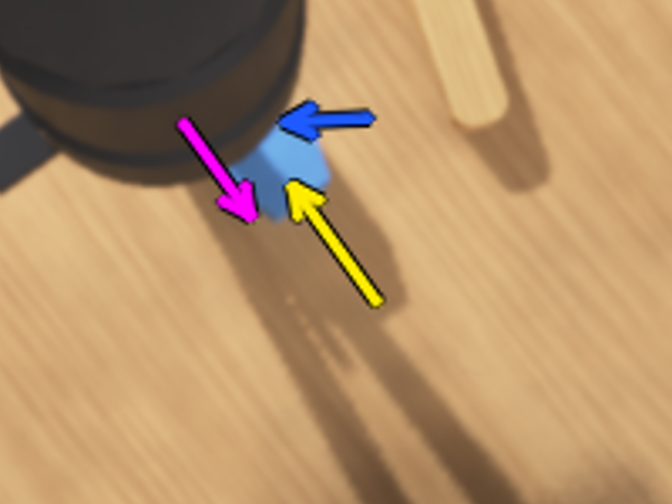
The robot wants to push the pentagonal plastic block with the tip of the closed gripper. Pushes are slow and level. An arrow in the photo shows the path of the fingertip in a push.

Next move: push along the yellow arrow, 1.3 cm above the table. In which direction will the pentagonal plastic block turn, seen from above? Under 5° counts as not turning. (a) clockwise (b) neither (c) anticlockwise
b
